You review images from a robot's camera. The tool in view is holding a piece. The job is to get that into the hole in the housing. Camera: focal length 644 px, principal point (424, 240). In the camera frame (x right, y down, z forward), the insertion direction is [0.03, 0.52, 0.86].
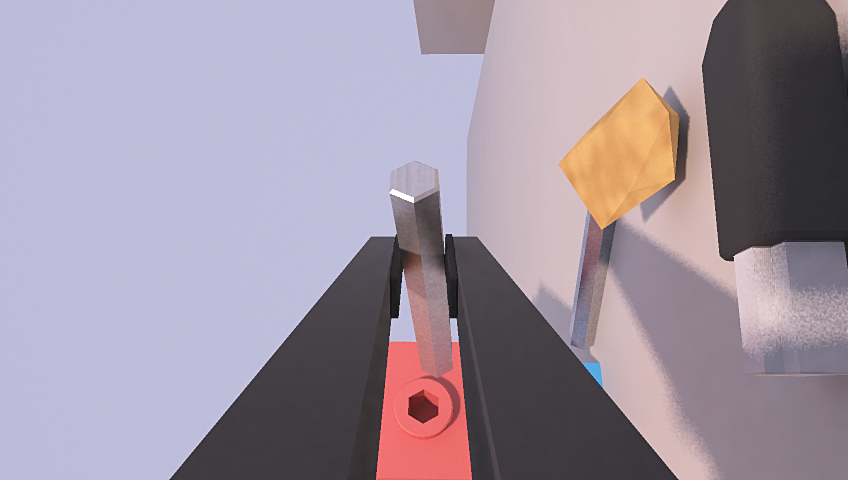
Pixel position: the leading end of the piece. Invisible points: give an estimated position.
(437, 362)

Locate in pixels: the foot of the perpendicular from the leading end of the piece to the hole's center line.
(420, 376)

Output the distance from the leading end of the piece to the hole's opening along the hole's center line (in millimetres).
24.0 mm

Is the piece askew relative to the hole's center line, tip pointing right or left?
Right

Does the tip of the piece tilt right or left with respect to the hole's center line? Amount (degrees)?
Right, 2°

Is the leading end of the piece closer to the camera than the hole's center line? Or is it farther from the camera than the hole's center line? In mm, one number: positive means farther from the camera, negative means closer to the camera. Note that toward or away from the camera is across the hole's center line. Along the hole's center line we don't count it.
3.3

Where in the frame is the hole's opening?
(423, 406)

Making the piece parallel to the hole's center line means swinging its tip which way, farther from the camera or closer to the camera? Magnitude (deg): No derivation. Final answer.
Farther, 4°

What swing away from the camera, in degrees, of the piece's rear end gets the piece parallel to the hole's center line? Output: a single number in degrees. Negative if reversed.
-4

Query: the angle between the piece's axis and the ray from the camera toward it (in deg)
24°

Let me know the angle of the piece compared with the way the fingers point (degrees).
53°

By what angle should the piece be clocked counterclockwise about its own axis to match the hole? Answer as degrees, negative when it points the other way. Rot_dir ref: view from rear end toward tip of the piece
-1

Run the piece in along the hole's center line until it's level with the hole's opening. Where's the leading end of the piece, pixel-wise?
(438, 393)

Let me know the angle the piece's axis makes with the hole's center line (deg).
5°
